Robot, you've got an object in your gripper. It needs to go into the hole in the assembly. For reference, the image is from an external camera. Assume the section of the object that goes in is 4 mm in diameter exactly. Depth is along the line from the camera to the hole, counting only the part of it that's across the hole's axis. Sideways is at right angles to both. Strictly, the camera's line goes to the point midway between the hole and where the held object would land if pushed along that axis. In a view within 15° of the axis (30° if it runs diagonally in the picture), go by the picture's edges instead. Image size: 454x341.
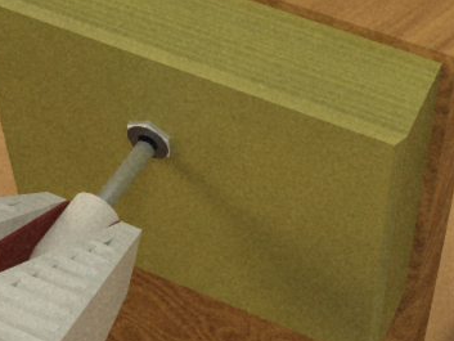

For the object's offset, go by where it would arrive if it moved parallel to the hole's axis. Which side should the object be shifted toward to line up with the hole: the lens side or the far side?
the lens side
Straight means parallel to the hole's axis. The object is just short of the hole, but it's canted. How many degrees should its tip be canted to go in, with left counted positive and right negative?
+4°
